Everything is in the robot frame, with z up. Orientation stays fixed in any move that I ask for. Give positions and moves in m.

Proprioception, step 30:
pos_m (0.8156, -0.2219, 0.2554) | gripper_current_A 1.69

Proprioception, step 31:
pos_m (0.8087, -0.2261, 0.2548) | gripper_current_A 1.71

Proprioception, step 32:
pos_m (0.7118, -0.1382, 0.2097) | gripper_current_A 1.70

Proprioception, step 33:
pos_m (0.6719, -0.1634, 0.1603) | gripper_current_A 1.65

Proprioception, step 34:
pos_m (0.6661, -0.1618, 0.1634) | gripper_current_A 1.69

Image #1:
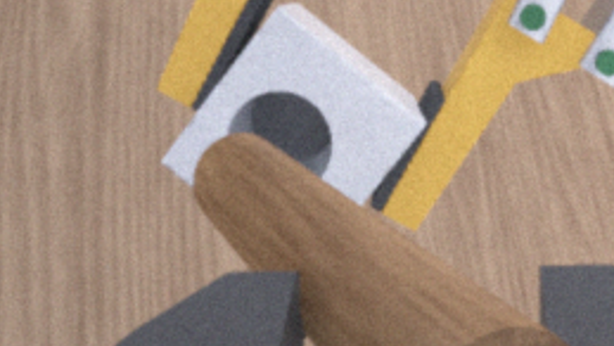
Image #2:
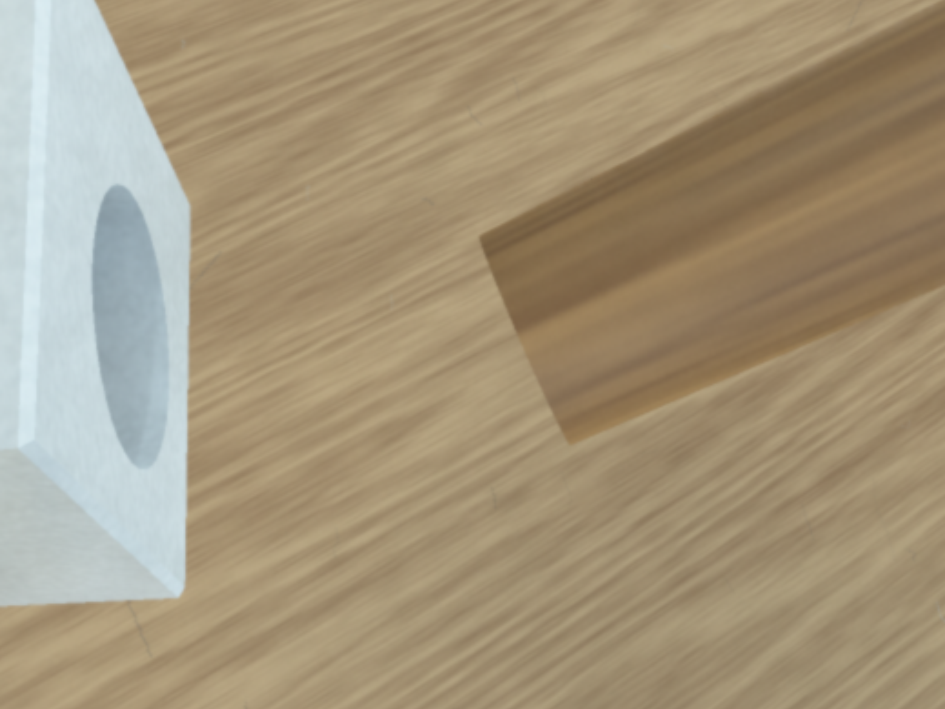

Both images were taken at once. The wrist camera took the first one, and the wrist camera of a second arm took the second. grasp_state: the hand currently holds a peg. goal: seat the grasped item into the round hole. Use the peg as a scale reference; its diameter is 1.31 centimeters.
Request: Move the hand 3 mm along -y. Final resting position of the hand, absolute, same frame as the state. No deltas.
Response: (0.6661, -0.1648, 0.1634)
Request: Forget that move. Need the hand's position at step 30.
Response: (0.8156, -0.2219, 0.2554)
